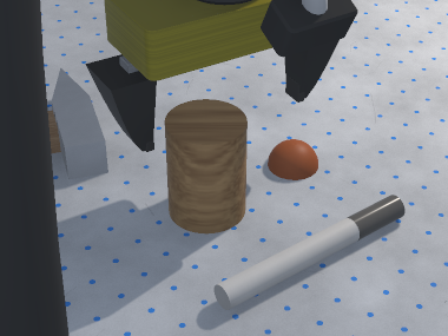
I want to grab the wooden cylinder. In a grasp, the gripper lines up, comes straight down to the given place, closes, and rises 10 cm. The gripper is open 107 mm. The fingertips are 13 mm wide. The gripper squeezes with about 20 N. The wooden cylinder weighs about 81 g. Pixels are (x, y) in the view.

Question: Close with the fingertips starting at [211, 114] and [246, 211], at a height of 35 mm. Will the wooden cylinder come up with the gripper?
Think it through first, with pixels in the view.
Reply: Way in: clear.
The fingers overlap it by 34 mm from their tips.
Width at the pads: 48 mm
Once gripped, the pads press on it about 5° from head-on.
Weight: about 81 g
Center of mass: [206, 166], 15 mm horizontally from the middle of where it's gripped
The pads can hold that.
Answer: Yes
